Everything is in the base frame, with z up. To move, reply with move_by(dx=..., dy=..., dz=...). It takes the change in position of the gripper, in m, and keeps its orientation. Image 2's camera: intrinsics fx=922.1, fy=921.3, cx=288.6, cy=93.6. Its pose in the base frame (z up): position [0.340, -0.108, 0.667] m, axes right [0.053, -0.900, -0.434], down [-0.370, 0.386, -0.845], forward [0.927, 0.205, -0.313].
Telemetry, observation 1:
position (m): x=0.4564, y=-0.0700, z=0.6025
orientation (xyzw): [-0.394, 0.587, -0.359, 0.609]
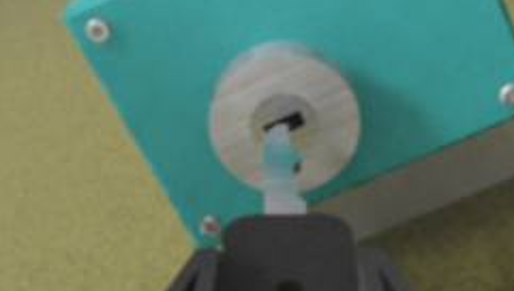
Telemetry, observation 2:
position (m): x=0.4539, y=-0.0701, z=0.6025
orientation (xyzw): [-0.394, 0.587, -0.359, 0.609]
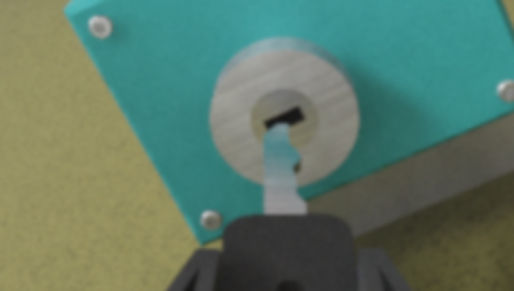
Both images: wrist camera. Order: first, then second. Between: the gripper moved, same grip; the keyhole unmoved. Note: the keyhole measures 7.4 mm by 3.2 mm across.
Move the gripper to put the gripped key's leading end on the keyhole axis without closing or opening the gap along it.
move_by(dx=0.0000, dy=0.0001, dz=-0.0010)
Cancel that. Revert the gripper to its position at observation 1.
move_by(dx=0.0025, dy=0.0001, dz=0.0000)
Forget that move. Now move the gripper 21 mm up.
move_by(dx=0.0000, dy=0.0000, dz=0.0210)
